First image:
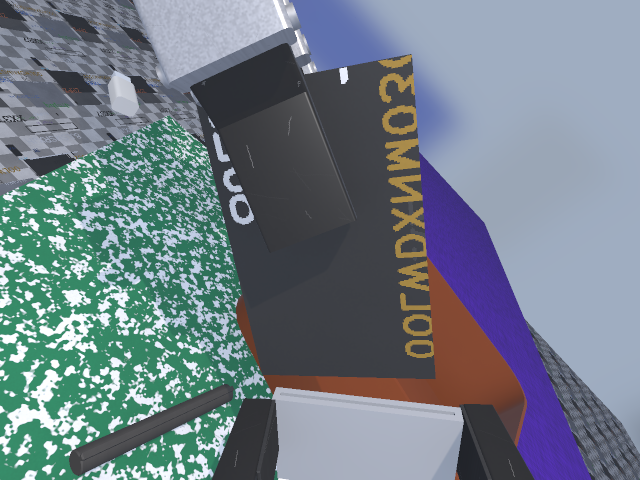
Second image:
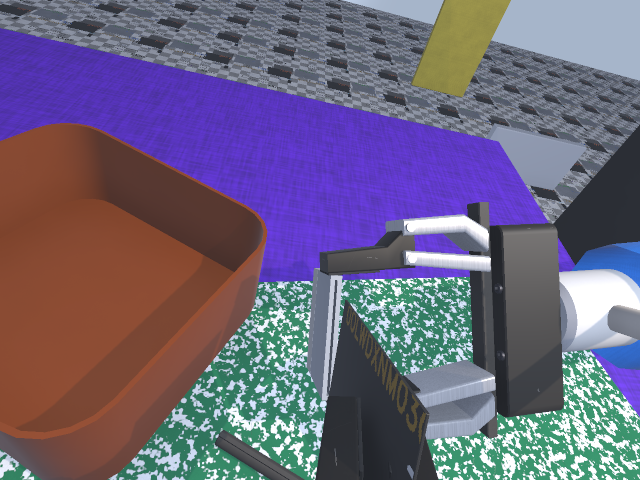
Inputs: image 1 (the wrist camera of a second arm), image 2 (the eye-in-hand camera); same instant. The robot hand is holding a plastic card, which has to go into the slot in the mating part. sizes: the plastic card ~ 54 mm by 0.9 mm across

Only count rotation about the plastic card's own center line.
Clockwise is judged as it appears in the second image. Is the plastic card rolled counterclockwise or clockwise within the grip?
Clockwise
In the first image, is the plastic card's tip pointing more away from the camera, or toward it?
Away
